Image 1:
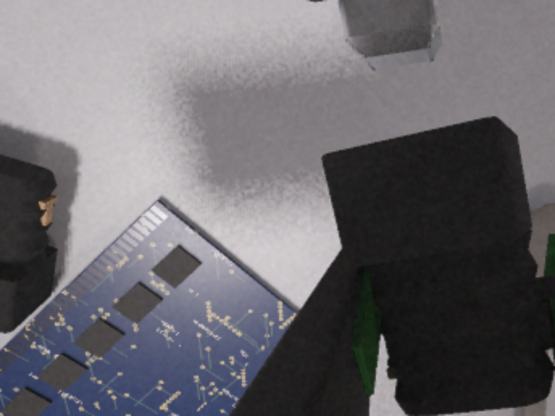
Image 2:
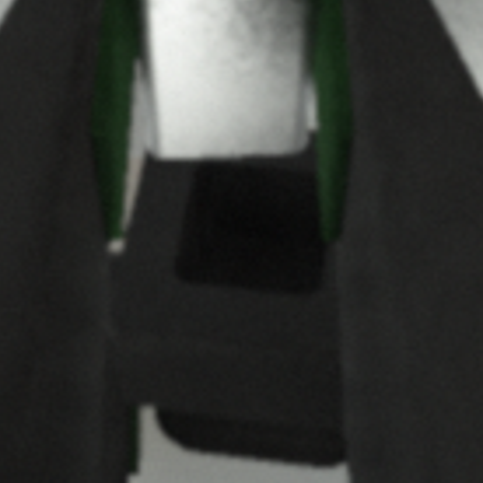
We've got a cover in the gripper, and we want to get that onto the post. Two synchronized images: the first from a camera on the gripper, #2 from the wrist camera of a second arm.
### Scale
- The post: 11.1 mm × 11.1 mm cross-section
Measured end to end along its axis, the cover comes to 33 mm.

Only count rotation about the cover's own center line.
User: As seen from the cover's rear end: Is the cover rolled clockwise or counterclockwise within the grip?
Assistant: counterclockwise

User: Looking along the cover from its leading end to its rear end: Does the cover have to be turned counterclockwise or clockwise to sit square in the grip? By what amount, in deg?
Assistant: counterclockwise, 12 degrees

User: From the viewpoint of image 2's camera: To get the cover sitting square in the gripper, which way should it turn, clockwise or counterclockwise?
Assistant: counterclockwise

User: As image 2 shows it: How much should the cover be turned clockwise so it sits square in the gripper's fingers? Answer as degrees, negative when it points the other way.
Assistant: -12
